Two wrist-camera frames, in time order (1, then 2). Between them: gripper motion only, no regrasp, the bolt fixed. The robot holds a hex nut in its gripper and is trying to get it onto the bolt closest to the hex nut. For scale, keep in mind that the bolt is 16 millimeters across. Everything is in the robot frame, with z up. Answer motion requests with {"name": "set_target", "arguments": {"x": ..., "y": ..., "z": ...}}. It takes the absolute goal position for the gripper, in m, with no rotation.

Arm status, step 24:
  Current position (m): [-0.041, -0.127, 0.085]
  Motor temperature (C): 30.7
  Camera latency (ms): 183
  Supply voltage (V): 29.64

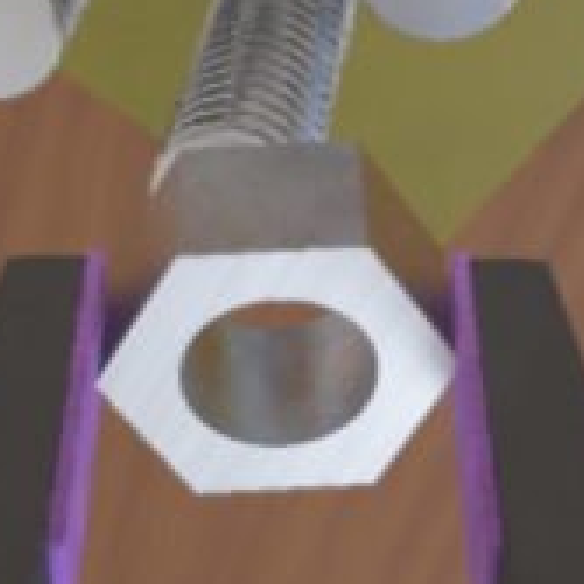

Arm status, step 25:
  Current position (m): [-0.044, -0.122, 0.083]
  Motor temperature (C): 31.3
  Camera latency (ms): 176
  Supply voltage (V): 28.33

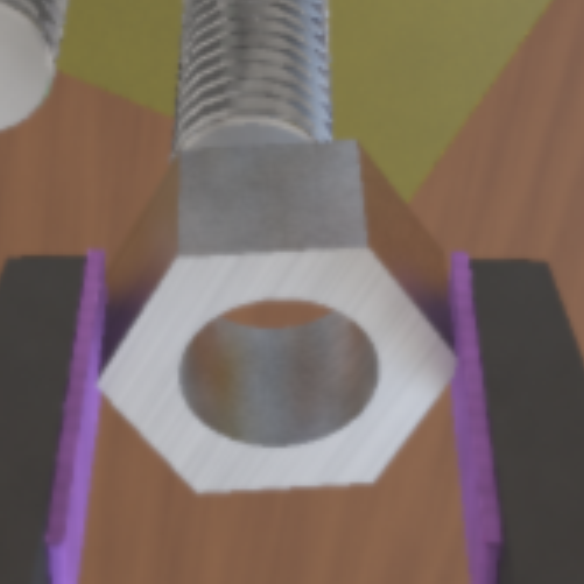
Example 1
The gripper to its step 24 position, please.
{"name": "set_target", "arguments": {"x": -0.041, "y": -0.127, "z": 0.085}}
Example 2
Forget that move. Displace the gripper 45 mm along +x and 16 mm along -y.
{"name": "set_target", "arguments": {"x": 0.001, "y": -0.138, "z": 0.083}}
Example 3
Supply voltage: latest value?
28.33 V
